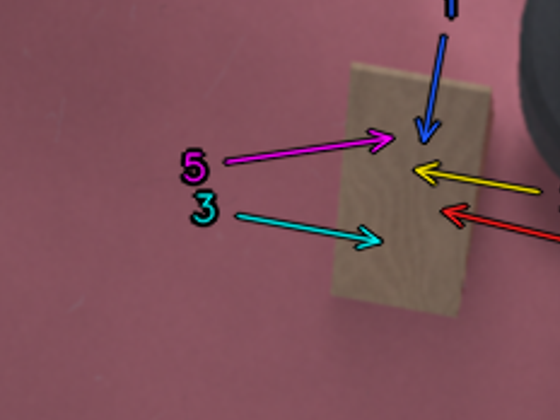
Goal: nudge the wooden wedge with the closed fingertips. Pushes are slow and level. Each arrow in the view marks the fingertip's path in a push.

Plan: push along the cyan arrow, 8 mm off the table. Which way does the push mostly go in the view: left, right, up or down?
right

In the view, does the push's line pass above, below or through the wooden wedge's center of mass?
Below it

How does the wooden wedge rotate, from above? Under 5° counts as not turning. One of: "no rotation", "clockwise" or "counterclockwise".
counterclockwise
